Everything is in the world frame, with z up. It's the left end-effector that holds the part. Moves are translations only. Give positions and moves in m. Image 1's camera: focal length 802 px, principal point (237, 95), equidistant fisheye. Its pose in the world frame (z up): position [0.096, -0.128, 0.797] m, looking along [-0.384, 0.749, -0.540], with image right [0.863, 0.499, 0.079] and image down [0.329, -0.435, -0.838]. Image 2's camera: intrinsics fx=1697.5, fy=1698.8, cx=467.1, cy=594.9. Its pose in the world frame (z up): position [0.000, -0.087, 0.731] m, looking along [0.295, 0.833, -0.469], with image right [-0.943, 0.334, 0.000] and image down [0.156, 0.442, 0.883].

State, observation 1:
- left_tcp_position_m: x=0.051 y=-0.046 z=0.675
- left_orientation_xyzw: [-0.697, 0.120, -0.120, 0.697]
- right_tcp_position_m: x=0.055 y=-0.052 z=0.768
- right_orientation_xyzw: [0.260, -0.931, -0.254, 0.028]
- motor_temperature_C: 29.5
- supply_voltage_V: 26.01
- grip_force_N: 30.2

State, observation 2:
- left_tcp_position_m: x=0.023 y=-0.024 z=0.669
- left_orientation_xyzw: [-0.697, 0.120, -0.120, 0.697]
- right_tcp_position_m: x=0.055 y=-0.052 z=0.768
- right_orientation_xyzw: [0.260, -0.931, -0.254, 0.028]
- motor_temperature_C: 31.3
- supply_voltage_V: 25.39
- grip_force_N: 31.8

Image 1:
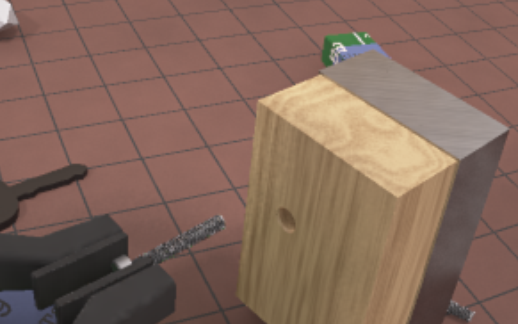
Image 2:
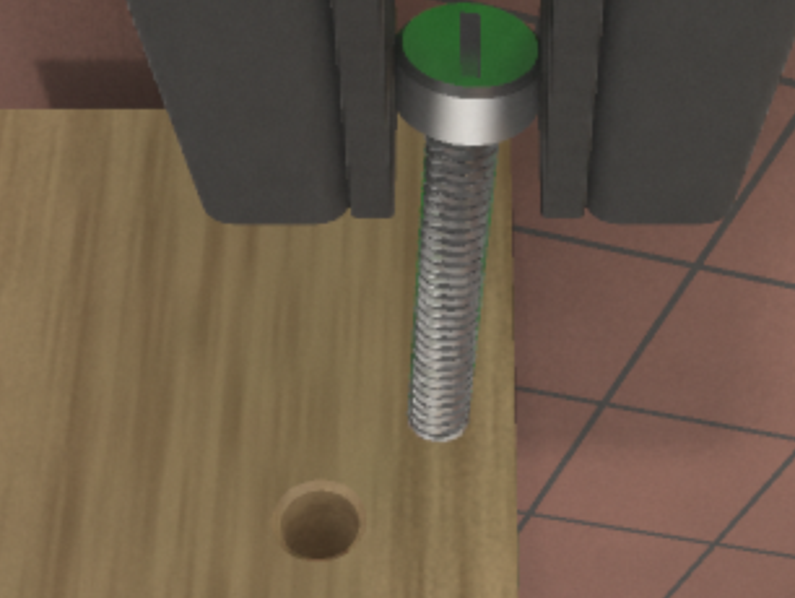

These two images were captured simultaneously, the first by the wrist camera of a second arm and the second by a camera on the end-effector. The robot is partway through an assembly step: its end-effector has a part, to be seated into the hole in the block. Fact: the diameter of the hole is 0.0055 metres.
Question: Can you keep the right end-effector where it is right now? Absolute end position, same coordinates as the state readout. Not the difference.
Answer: x=0.055 y=-0.052 z=0.768
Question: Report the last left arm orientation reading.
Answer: [-0.697, 0.120, -0.120, 0.697]
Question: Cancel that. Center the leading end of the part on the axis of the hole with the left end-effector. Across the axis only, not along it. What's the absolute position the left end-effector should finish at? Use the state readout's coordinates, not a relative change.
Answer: x=0.031 y=-0.027 z=0.669
